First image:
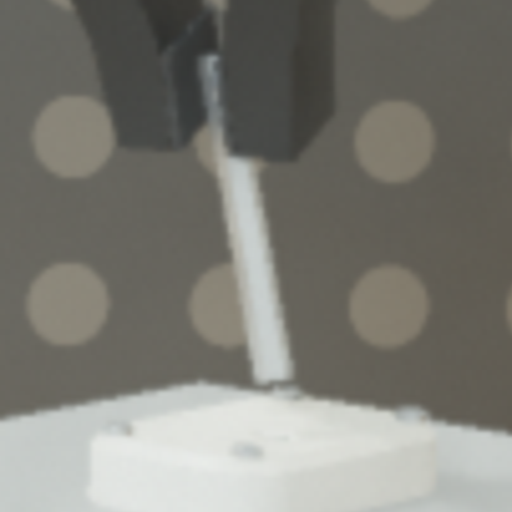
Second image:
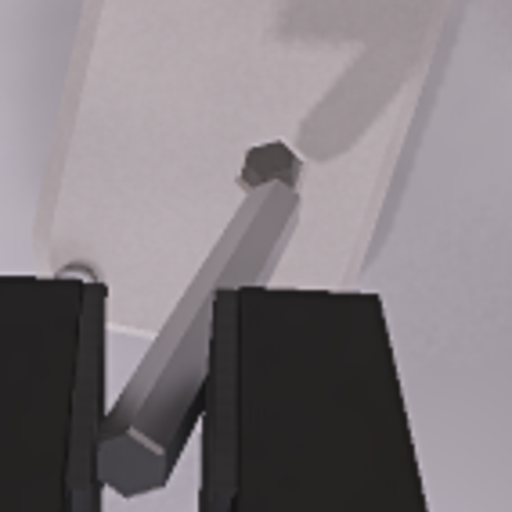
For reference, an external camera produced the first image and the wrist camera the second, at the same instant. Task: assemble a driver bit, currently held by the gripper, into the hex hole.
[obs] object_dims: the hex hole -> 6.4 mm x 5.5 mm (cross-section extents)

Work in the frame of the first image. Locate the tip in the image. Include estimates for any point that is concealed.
(274, 379)
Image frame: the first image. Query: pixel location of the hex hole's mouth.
(273, 435)
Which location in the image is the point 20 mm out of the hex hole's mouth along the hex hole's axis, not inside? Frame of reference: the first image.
(277, 299)
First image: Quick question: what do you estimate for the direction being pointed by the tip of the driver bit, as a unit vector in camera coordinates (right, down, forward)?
[0.16, 0.98, -0.15]
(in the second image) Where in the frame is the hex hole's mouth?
(271, 171)
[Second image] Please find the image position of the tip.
(275, 204)
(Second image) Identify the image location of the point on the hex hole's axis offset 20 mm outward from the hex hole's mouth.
(282, 258)
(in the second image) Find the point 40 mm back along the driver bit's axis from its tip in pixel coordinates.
(161, 404)
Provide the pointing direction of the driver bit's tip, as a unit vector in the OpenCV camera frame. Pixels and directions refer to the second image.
[0.20, -0.50, 0.84]
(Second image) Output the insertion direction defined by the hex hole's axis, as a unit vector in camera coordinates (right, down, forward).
[-0.04, -0.56, 0.83]
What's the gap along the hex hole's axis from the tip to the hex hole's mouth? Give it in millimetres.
8.2 mm
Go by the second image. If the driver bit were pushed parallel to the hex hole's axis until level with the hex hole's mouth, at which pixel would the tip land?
(271, 172)
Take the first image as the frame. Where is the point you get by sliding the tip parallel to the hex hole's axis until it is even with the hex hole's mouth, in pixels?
(272, 435)
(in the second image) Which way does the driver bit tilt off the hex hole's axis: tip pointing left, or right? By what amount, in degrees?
right, 13°
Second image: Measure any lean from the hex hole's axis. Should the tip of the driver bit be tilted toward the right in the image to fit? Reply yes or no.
no
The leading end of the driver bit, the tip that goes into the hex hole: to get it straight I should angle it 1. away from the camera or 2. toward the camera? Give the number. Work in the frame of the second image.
2
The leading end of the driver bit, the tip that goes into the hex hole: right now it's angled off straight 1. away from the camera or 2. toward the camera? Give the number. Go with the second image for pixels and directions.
1
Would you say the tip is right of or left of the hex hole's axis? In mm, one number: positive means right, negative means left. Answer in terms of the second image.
0.0
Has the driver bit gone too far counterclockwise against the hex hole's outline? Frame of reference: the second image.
Yes
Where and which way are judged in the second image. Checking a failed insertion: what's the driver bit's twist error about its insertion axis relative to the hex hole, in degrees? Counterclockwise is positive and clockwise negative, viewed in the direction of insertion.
11°
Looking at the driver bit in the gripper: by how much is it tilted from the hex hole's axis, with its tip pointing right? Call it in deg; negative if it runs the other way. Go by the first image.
12
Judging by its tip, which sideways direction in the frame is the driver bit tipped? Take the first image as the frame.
Right
